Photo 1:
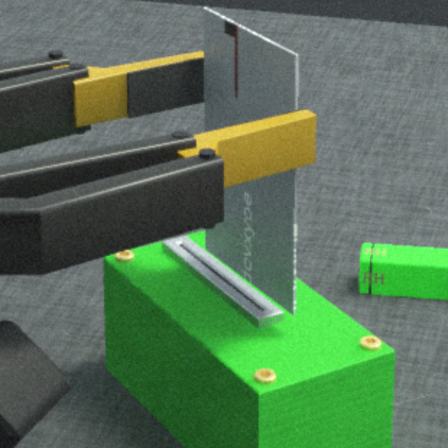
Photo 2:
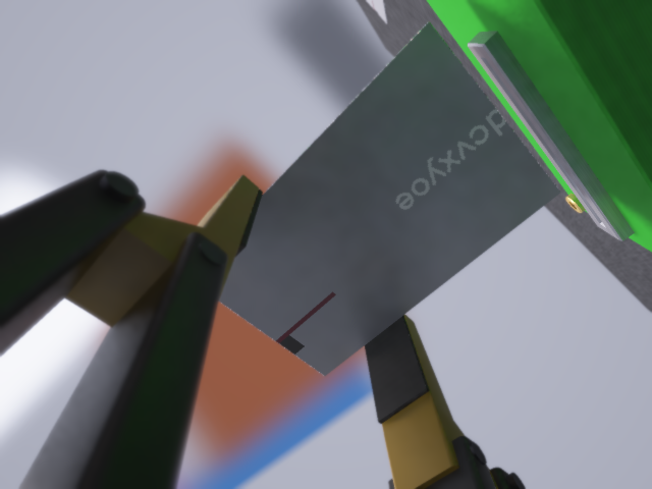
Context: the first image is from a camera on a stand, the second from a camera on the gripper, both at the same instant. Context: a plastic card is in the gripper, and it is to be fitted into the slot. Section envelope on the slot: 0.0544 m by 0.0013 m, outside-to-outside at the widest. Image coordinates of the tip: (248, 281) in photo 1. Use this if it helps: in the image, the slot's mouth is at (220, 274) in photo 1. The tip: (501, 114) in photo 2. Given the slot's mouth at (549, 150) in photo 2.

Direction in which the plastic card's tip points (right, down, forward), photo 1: [0.02, 0.95, 0.33]
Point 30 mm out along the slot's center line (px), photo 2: (447, 232)
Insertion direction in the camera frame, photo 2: [0.71, -0.64, -0.29]
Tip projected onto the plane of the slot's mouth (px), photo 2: (512, 104)
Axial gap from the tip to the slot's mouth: 3.1 mm
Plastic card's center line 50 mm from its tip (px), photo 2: (346, 252)
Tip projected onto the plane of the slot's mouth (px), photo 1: (248, 290)
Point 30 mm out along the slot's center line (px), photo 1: (220, 192)

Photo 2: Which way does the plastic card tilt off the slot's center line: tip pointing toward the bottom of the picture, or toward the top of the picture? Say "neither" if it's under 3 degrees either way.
neither
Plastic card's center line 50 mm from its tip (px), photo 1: (248, 138)
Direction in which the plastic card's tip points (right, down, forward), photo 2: [0.70, -0.65, -0.30]
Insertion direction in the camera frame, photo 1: [0.01, 0.94, 0.34]
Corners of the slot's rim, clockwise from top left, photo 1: (179, 243), (182, 243), (264, 307), (260, 308)

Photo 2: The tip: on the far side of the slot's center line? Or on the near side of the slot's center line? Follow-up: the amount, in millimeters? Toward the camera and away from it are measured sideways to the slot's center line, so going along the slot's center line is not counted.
Near side, 4.3 mm
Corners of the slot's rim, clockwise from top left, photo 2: (485, 63), (488, 63), (601, 222), (598, 220)
